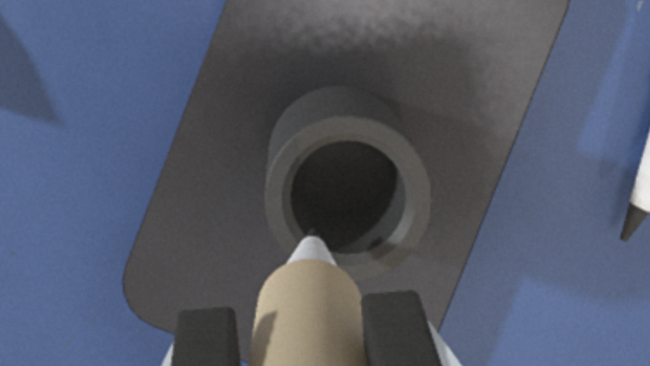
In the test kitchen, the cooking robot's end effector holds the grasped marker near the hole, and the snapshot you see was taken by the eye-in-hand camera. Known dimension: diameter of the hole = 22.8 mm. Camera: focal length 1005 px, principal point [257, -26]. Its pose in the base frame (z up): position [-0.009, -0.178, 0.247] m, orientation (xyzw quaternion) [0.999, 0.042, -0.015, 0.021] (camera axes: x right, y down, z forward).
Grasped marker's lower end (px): [312, 233]
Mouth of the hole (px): [348, 199]
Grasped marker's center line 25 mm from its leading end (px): [311, 282]
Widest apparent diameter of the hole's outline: 116 px
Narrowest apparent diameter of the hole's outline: 114 px
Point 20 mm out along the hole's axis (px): [355, 229]
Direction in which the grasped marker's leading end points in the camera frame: [0.07, -0.08, 0.99]
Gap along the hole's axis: 3.7 mm
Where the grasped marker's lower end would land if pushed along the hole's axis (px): [312, 227]
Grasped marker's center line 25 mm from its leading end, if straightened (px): [316, 277]
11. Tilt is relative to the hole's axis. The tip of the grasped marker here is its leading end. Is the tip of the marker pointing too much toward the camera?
Yes
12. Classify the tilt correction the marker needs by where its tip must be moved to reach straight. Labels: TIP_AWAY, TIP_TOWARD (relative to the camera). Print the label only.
TIP_AWAY
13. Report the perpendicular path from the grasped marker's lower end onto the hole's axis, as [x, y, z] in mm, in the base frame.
[6.6, 6.1, 0.0]
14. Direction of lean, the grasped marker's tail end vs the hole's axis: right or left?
Left
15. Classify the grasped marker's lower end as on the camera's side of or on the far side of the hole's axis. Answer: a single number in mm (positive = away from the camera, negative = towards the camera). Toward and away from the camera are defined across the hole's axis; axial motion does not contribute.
4.5
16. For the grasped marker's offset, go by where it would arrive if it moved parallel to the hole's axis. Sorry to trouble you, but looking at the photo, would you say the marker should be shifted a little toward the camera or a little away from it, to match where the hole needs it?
toward
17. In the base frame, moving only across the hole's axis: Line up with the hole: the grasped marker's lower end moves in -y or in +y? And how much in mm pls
6.1 mm +y
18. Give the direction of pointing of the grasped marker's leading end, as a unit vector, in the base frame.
[0.03, 0.04, -1.00]
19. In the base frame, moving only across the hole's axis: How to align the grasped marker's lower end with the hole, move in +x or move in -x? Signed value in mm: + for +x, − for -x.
6.6
